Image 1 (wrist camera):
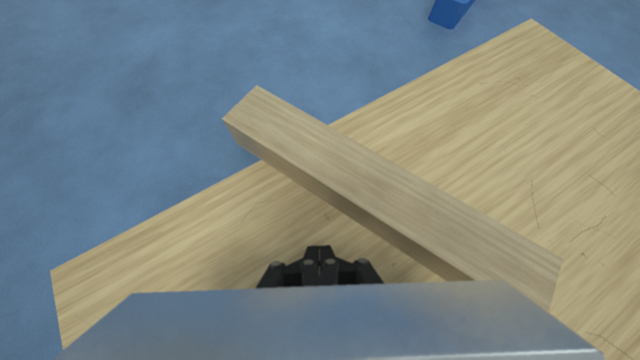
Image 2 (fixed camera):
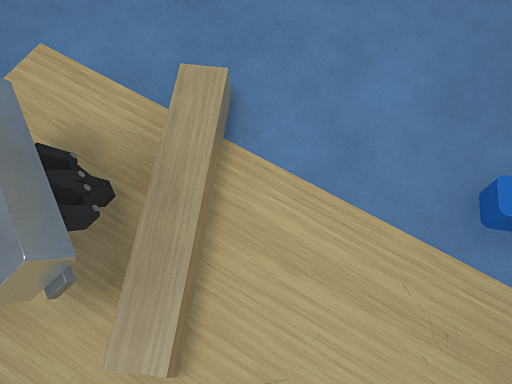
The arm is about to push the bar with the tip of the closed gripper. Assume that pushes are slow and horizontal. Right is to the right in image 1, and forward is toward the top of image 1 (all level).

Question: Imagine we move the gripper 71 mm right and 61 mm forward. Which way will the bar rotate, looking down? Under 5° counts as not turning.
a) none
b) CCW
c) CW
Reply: b
